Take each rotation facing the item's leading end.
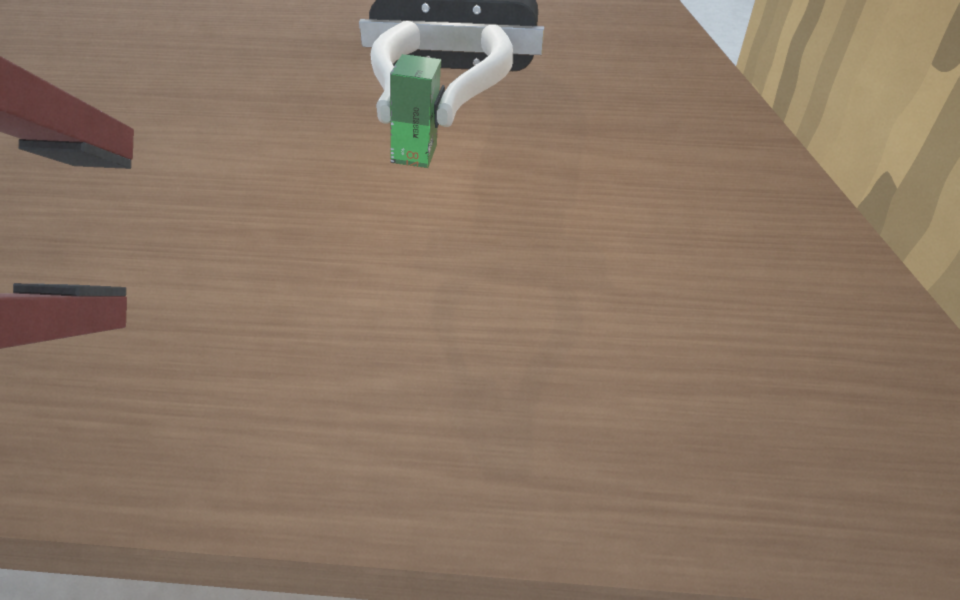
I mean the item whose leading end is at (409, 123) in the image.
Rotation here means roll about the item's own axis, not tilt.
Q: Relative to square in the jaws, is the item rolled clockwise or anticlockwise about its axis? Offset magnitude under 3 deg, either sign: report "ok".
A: clockwise
